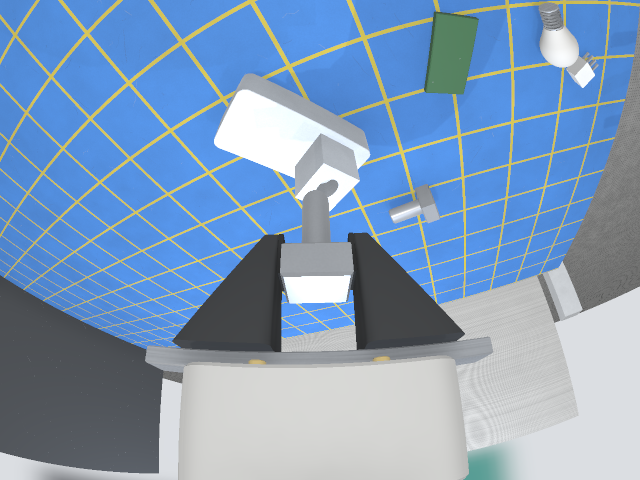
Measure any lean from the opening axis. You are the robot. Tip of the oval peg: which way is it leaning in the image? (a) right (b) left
a

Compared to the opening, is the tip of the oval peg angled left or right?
Right.

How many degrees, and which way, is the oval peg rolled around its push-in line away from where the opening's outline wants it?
33° counterclockwise.

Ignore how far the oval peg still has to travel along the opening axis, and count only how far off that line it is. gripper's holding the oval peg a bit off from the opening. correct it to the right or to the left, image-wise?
to the right

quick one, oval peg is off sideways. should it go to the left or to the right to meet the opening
to the right

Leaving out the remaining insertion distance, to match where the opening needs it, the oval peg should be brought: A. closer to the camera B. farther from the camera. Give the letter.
B
